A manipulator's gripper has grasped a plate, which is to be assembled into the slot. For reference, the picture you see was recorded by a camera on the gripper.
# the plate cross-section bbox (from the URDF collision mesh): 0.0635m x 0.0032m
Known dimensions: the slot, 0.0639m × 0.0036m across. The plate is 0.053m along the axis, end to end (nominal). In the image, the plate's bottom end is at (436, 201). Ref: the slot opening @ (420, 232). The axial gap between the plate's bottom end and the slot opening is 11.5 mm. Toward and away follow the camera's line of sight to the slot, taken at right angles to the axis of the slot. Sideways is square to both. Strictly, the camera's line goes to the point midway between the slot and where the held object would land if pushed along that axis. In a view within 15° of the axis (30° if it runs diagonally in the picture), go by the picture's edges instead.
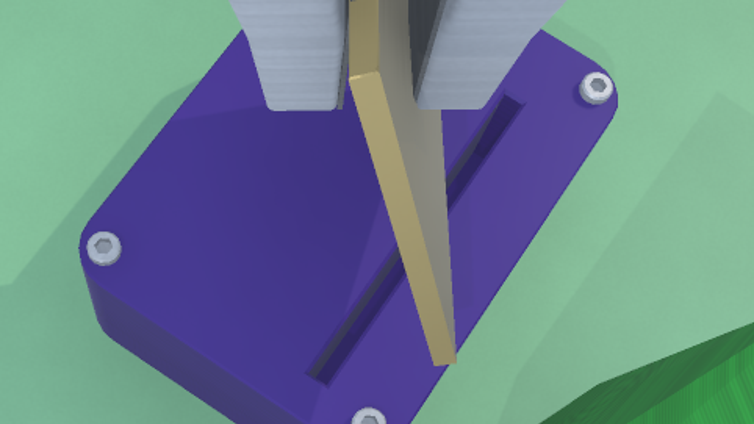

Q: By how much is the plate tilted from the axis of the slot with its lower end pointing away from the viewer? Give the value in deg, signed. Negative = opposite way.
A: -6
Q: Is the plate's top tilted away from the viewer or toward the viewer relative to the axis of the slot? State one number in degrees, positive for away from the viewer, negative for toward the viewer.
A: 6
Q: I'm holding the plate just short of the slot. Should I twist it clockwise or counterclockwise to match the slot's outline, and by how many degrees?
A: Clockwise, 34 degrees.
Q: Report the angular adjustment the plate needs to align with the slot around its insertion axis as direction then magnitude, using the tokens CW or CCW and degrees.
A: CW 34
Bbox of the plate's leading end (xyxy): [419, 65, 457, 367]
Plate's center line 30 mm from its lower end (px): (400, 51)
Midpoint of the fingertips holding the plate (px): (375, 34)
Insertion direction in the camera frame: [-0.05, 0.24, 0.97]
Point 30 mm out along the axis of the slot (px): (466, 142)
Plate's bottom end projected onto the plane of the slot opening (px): (420, 231)
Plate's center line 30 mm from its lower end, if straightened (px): (490, 97)
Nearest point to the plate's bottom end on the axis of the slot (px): (436, 201)
